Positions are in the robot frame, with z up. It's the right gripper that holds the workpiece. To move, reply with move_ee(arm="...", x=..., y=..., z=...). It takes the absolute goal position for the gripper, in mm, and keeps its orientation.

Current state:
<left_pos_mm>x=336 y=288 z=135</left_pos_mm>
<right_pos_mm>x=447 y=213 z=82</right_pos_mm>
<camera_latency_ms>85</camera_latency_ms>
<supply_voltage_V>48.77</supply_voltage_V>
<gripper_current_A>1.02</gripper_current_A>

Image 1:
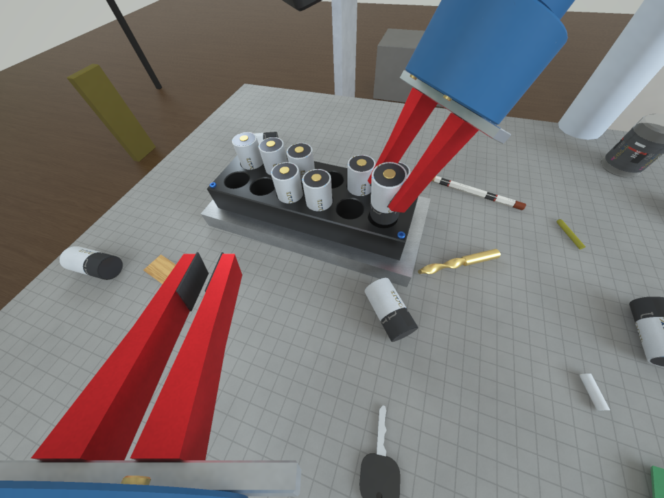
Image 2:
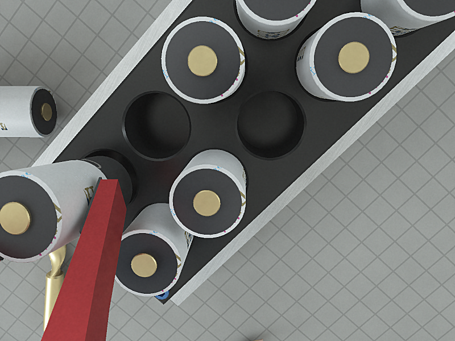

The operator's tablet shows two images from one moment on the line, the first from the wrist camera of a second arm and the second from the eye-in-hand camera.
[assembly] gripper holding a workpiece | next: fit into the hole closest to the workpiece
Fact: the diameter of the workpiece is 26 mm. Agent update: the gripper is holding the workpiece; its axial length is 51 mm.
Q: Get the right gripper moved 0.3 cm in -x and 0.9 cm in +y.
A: move_ee(arm="right", x=444, y=222, z=82)
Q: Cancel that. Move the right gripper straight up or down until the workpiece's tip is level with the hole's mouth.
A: move_ee(arm="right", x=447, y=213, z=78)
